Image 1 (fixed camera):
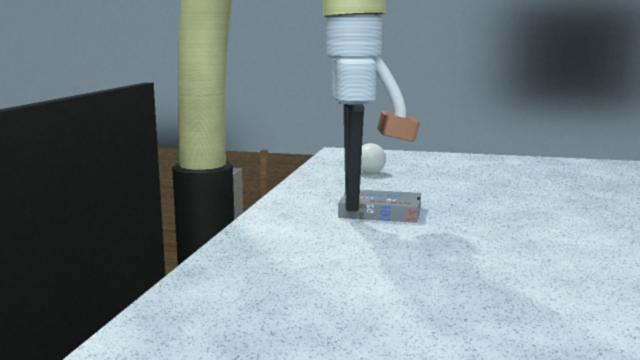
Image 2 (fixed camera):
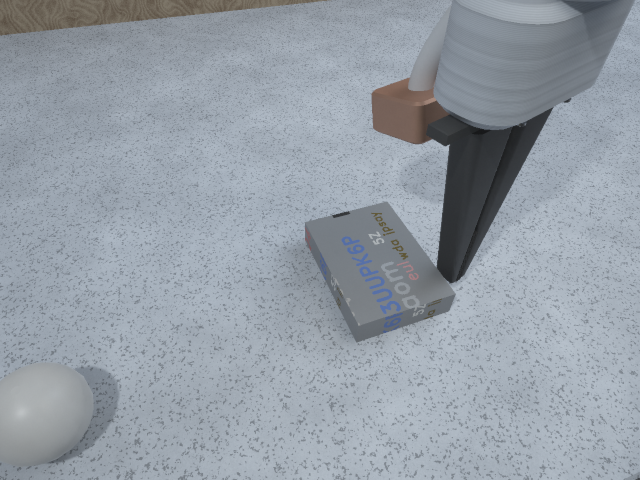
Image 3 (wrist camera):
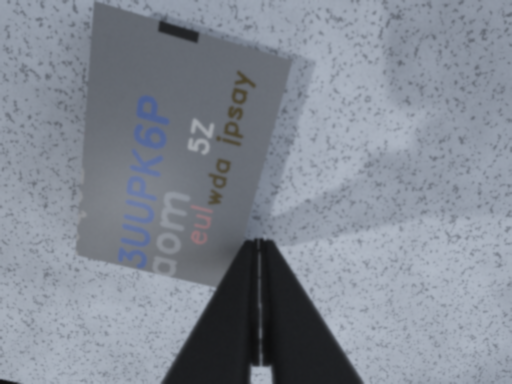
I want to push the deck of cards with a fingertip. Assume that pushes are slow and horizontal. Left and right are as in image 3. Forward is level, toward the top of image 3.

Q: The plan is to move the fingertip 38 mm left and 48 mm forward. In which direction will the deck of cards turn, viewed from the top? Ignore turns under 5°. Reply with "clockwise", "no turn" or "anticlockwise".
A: no turn

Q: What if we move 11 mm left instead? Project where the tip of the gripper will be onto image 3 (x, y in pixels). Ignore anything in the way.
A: (233, 252)
